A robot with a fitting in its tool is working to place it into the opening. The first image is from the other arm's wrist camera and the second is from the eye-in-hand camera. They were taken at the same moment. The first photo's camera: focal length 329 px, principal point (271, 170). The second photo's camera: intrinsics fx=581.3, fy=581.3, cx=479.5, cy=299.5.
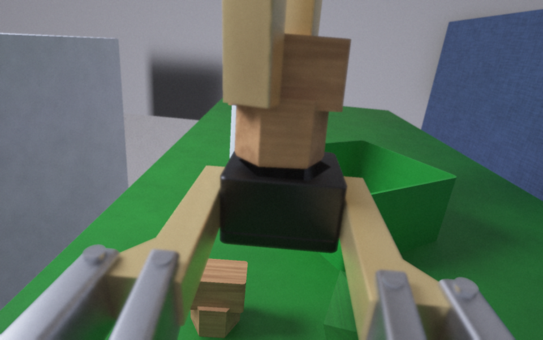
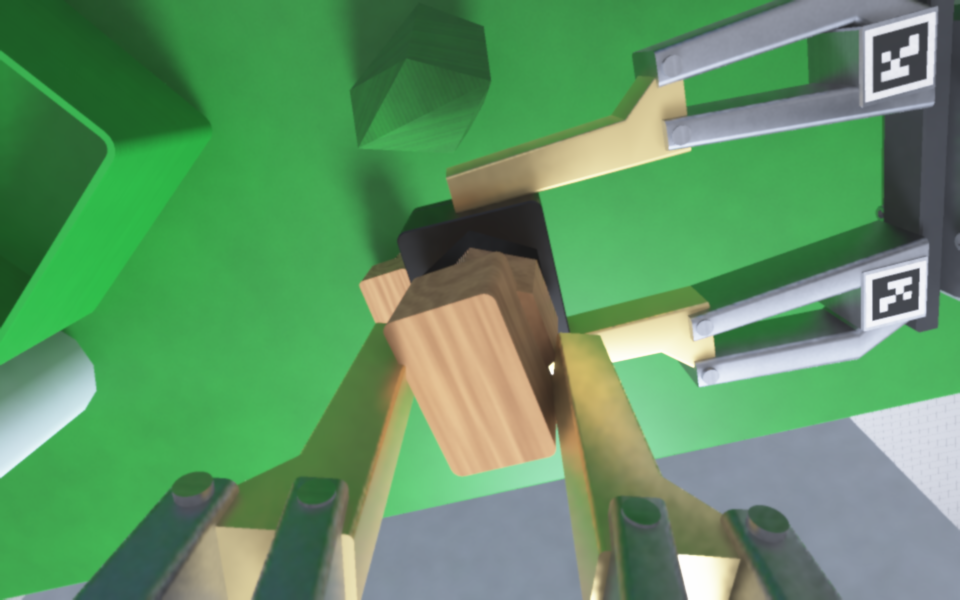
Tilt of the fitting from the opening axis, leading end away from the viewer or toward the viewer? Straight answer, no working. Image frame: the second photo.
Toward

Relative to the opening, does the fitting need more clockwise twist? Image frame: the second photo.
Yes.

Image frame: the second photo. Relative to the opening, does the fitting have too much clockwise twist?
No.

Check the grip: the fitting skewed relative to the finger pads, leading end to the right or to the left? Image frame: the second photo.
Right

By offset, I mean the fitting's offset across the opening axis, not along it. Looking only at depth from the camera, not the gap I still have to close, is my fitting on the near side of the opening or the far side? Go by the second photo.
It's on the far side.

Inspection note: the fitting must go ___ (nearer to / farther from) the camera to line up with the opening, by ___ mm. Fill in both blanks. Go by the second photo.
Nearer to, 1.5 mm

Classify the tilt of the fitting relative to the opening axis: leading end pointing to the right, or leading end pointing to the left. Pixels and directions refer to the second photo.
Right

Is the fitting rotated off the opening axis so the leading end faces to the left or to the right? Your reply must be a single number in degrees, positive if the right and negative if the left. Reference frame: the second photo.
5

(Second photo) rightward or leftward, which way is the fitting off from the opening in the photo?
rightward

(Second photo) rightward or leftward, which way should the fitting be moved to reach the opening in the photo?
leftward
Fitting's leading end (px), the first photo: (279, 157)
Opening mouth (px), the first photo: (284, 163)
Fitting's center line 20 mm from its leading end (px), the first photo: (283, 99)
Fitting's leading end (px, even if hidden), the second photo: (494, 303)
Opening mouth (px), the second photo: (487, 293)
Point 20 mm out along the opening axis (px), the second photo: (484, 329)
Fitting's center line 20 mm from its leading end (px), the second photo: (484, 342)
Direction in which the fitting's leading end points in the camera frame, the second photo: [0.13, -0.41, 0.90]
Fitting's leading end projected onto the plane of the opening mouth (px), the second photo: (494, 299)
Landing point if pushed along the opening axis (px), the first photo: (278, 164)

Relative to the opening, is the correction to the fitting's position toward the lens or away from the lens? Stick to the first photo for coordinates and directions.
Away from the lens
